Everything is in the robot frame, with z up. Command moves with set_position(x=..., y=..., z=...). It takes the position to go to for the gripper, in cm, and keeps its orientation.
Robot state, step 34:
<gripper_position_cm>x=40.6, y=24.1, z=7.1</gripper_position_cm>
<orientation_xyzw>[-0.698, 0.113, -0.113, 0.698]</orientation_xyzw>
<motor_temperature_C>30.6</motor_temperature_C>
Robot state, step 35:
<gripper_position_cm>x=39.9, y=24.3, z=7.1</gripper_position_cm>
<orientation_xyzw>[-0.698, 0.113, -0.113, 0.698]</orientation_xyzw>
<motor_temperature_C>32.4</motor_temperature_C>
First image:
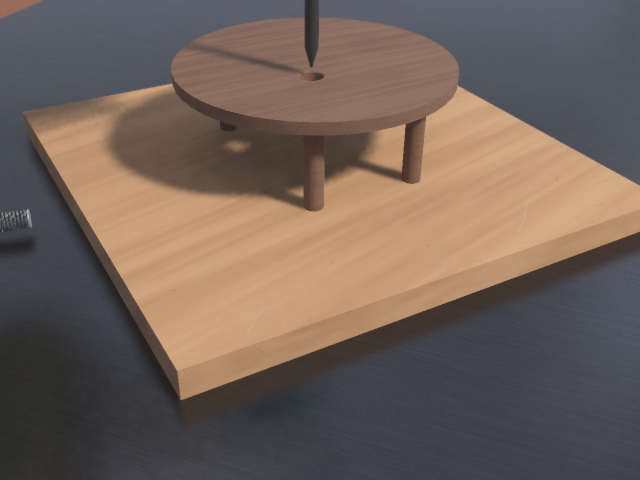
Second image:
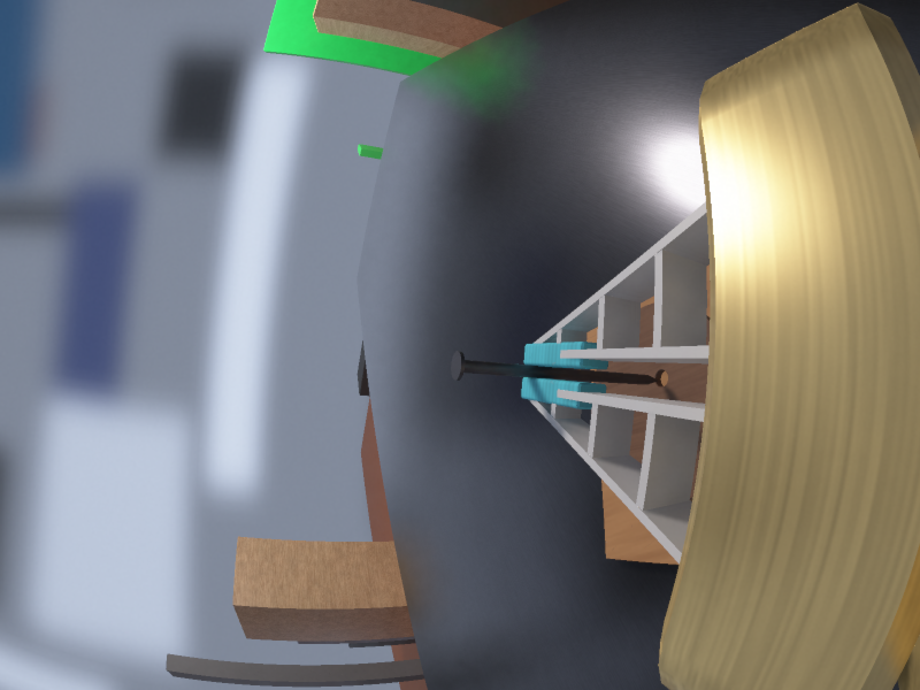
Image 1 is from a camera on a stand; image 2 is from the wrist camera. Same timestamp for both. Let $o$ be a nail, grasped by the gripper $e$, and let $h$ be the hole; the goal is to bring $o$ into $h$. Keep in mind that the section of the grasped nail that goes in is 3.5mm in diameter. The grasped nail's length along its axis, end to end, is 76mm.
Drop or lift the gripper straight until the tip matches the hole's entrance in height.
set_position(x=39.9, y=24.3, z=6.9)
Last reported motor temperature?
32.4 C
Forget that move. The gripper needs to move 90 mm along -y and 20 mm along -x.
set_position(x=37.9, y=15.3, z=7.1)
